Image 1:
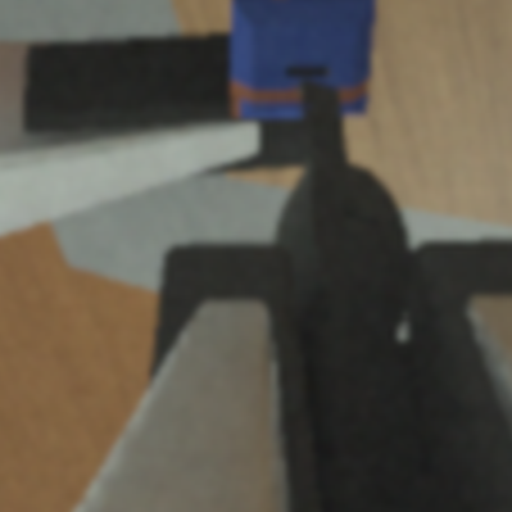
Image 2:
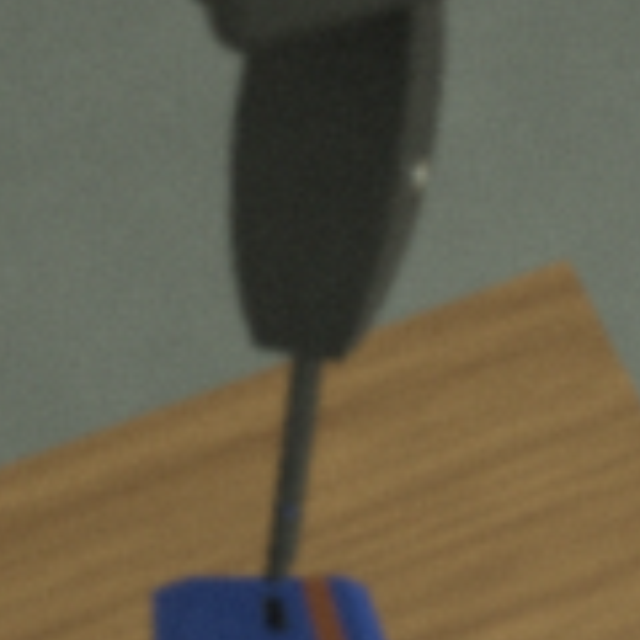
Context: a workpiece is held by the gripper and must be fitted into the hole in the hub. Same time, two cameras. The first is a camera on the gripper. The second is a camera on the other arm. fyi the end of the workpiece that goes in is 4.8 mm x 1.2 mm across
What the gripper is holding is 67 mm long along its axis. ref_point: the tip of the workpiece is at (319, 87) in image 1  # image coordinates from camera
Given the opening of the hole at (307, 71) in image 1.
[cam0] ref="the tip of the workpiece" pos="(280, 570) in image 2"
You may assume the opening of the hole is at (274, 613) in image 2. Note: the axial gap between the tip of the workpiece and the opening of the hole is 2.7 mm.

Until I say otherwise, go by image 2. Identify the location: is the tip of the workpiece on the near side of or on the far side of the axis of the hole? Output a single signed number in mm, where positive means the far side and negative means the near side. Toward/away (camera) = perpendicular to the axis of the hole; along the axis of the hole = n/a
+1.2
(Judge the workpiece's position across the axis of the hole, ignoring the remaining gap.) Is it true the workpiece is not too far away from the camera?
No
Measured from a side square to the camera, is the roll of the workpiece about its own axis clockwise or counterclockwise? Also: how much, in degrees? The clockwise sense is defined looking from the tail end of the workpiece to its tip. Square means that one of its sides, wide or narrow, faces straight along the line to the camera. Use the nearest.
Unclear from this view: probably between 20.0° clockwise and 14.0° counterclockwise. A closer look or another angle would help.
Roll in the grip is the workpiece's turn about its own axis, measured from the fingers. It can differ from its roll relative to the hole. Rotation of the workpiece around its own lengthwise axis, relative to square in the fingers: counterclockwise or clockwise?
Clockwise
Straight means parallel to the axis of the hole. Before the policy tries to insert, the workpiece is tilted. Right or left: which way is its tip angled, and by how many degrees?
Left, 3.5 degrees
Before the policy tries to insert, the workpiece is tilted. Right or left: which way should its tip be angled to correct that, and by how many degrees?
Right, 3.5 degrees
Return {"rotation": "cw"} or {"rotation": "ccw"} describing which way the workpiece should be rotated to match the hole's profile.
{"rotation": "ccw"}
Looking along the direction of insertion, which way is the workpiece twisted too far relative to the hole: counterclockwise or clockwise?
clockwise
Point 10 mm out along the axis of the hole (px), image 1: (313, 123)
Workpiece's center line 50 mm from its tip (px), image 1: (365, 472)
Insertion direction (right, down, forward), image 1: [-0.04, -0.68, 0.73]
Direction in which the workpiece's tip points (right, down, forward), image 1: [-0.05, -0.73, 0.69]
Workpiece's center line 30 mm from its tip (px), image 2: (346, 69)
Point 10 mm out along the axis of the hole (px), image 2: (283, 473)
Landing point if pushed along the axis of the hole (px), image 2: (278, 605)
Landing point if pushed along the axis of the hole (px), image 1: (317, 74)
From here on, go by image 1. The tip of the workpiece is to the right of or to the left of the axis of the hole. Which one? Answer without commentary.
Right
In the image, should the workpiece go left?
Yes
